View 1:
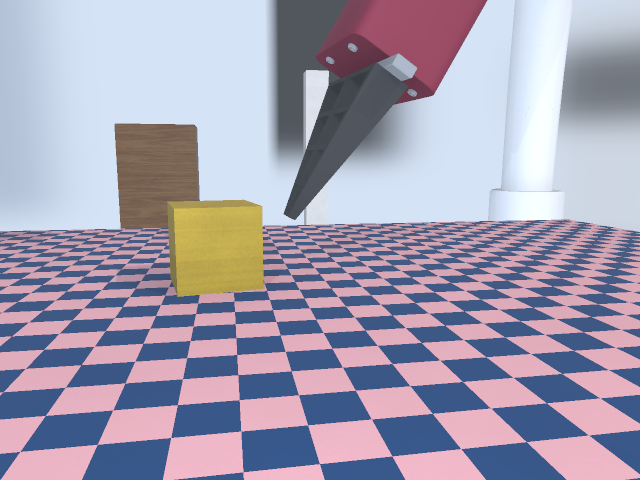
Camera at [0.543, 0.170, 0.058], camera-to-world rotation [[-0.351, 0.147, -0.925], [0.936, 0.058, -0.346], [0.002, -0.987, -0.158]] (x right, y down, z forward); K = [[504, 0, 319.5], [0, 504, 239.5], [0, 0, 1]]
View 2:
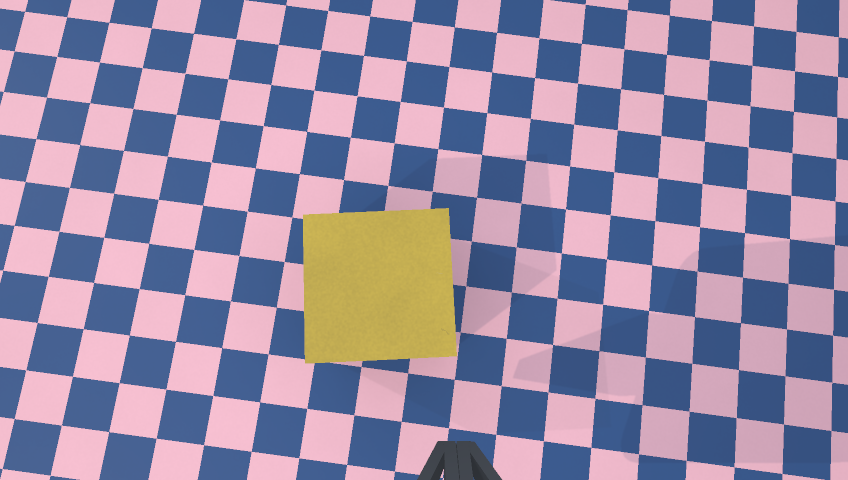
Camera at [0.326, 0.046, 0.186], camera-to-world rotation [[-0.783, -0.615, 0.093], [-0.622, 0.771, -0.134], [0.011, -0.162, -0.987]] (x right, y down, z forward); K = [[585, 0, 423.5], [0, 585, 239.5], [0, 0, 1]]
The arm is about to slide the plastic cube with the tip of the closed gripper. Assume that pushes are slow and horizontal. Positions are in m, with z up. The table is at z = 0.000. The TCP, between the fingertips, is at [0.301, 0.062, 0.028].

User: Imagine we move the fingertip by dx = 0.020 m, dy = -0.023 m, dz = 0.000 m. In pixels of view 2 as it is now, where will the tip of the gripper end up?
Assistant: [449, 328]

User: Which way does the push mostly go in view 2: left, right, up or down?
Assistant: up

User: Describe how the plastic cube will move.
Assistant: It slides, and turns counterclockwise by about 10° (seen from above).
